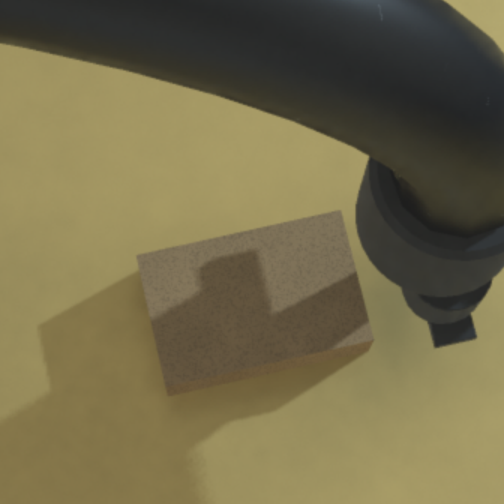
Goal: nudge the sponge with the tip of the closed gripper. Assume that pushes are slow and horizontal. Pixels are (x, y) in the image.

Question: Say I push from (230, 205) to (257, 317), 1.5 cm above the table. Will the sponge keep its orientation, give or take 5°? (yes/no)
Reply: yes
